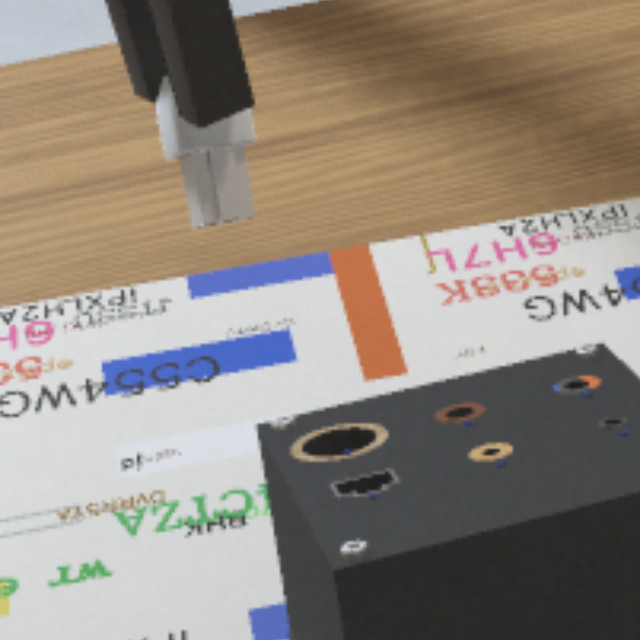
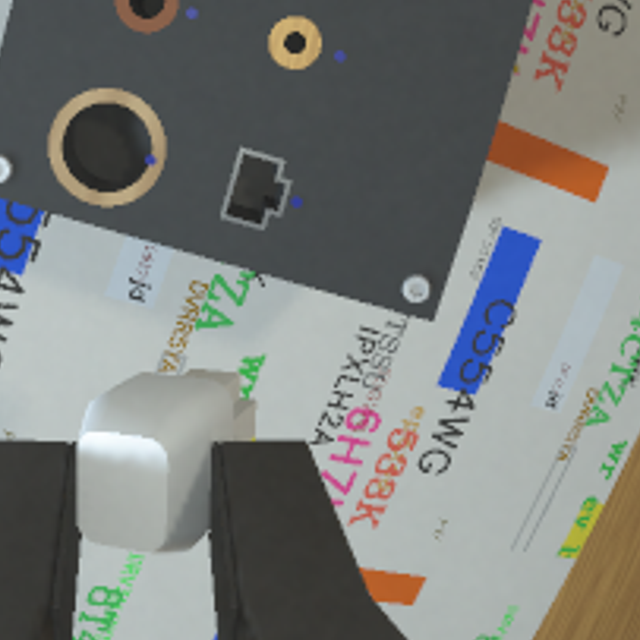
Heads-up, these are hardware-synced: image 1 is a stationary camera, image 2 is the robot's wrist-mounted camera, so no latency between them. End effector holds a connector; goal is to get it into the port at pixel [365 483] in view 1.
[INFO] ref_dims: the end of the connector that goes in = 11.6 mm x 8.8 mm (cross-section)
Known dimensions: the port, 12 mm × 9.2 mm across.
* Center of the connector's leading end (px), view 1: (224, 222)
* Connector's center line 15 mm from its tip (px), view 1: (211, 151)
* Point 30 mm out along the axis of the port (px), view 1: (343, 349)
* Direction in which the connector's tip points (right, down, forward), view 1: [0.20, 0.97, -0.14]
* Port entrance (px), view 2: (252, 189)
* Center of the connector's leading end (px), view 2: (215, 413)
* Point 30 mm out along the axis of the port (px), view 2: (255, 219)
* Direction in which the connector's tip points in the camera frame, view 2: [0.36, -0.04, 0.93]
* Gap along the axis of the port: 62.2 mm
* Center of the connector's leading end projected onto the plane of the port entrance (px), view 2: (222, 292)
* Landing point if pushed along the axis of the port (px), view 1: (271, 506)

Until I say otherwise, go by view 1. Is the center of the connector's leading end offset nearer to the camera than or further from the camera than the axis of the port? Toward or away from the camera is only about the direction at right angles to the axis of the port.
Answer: Nearer

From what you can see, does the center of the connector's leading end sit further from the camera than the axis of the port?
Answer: No

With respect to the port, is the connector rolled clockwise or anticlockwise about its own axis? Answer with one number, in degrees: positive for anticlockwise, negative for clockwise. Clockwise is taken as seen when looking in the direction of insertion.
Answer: 15.4

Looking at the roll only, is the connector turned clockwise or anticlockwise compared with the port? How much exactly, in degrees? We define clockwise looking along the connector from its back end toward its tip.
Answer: 15.4 deg anticlockwise

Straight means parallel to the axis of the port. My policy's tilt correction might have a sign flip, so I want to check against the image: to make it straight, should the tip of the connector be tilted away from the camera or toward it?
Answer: The tip should be tilted away from the camera.

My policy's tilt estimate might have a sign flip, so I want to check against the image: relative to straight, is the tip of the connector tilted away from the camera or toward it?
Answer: The tip is tilted toward the camera.

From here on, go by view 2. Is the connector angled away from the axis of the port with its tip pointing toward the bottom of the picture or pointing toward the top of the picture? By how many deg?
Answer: 5.4 deg down
